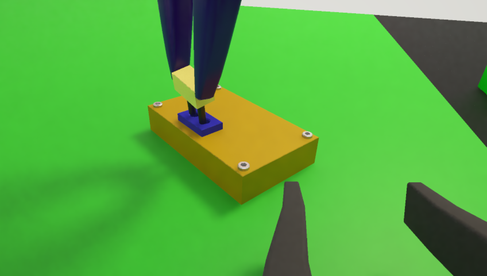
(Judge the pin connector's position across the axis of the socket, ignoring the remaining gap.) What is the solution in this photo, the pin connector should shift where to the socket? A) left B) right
B
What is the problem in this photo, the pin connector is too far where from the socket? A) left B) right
A
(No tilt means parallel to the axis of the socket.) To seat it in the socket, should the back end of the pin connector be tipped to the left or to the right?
right
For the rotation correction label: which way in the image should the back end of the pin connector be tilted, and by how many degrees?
Right, 4°
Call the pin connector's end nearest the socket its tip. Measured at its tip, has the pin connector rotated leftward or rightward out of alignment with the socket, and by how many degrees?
Rightward, 4°
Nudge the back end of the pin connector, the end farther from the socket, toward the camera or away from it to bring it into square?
Away from it
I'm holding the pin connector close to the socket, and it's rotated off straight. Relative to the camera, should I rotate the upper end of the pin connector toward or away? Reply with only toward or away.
away
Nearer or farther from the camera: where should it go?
farther
